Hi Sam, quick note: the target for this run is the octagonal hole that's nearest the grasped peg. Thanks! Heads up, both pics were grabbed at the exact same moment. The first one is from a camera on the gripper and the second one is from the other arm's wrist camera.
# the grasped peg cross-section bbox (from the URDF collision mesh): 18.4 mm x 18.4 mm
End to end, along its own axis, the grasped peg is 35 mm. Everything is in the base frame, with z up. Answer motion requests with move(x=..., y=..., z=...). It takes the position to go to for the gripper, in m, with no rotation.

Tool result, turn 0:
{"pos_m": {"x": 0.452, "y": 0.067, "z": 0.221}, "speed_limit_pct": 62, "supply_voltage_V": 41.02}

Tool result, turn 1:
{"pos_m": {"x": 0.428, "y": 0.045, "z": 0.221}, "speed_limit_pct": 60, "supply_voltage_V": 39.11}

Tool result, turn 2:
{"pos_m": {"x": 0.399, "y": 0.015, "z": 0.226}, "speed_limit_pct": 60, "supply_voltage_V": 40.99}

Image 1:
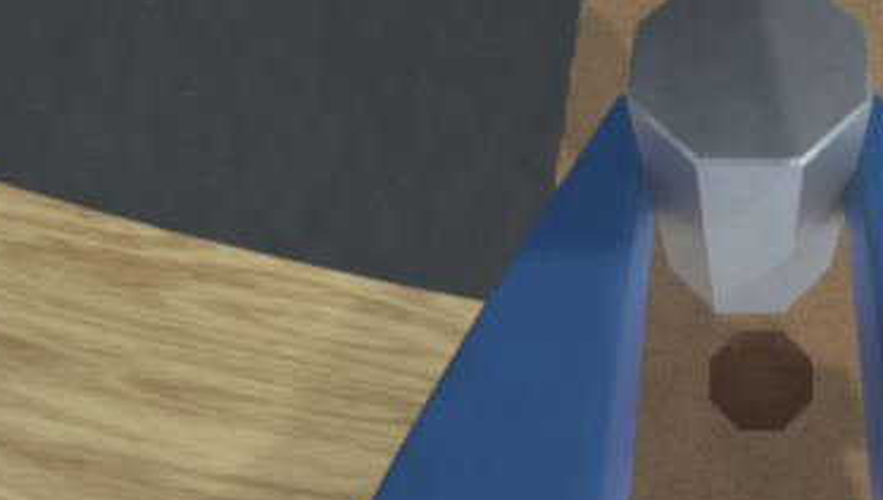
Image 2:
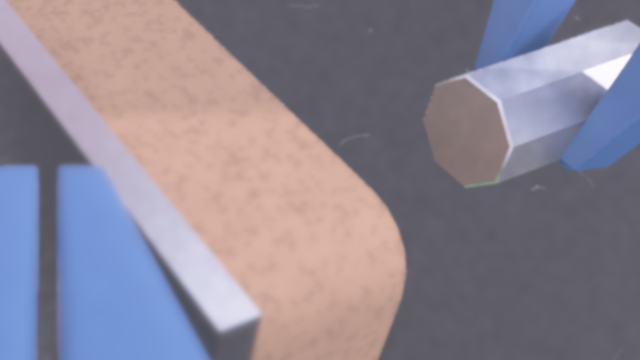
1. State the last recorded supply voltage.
40.99 V
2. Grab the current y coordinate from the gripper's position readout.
0.015
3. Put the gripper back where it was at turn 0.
move(x=0.452, y=0.067, z=0.221)
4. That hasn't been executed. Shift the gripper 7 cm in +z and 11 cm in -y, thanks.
move(x=0.399, y=-0.095, z=0.296)
